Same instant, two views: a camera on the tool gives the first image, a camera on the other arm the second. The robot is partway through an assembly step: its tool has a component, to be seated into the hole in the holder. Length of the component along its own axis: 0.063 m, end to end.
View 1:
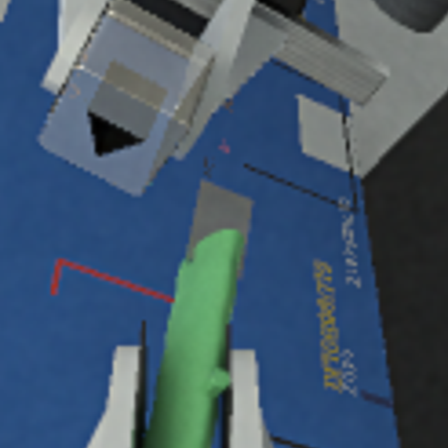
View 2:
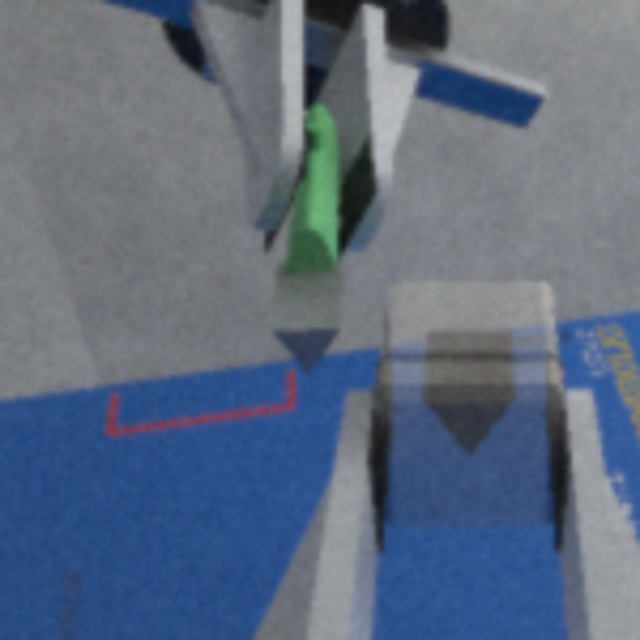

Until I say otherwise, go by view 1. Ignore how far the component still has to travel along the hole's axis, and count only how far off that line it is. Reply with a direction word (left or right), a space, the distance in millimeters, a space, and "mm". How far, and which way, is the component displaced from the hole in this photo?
right 24 mm
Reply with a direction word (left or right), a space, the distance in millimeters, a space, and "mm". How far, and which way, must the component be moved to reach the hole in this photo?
left 24 mm
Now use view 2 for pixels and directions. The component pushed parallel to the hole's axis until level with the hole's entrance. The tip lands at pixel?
[306, 348]
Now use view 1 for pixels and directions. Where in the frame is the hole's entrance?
[109, 136]
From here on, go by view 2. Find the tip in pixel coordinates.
[307, 345]
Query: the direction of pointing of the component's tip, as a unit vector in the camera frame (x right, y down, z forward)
[0.10, 0.48, -0.87]
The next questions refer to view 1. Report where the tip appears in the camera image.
[220, 198]
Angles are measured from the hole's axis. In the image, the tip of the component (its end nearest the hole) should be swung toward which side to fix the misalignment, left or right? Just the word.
right
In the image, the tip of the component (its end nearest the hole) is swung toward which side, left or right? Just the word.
left
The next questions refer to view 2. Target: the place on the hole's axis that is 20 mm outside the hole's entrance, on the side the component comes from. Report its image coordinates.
[469, 272]
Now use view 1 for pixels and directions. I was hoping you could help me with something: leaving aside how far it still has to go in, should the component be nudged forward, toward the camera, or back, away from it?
forward
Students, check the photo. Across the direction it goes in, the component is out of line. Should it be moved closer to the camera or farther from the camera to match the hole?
Closer
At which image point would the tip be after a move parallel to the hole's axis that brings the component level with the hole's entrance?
[221, 195]
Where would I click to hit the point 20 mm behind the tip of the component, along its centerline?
[205, 284]
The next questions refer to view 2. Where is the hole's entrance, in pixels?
[469, 349]
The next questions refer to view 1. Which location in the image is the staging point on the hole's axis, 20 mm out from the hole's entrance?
[73, 214]
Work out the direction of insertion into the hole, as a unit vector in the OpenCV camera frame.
[0.25, -0.69, 0.68]
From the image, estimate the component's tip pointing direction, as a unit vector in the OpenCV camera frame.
[0.16, -0.74, 0.66]
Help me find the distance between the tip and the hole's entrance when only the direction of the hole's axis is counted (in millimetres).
1
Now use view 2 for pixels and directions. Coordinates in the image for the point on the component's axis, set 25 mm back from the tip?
[312, 253]
